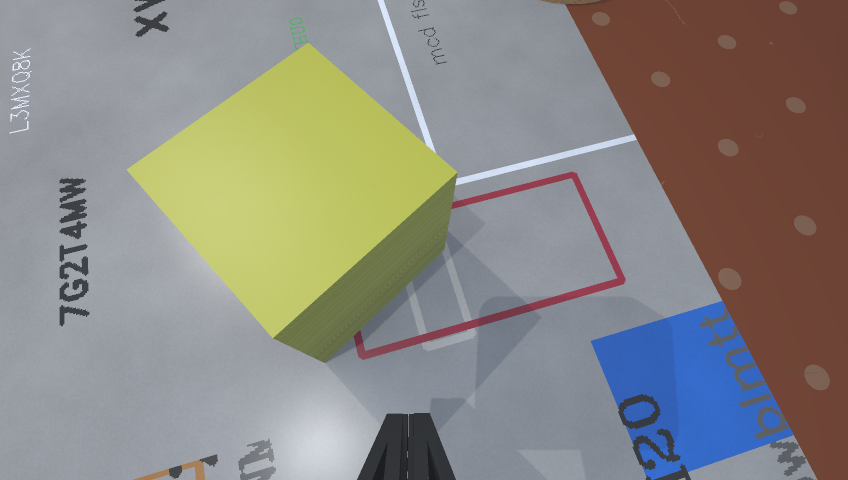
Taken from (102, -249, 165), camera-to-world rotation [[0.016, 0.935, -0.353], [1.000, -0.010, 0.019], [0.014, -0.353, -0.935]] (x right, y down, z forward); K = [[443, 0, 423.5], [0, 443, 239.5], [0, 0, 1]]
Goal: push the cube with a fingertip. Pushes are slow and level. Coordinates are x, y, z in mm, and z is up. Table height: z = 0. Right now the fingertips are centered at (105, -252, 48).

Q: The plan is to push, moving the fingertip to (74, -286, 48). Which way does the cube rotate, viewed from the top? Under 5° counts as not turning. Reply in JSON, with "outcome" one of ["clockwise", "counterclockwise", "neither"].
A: {"outcome": "clockwise"}

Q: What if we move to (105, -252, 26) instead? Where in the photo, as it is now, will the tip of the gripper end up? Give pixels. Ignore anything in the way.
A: (409, 420)

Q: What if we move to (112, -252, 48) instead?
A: (408, 455)
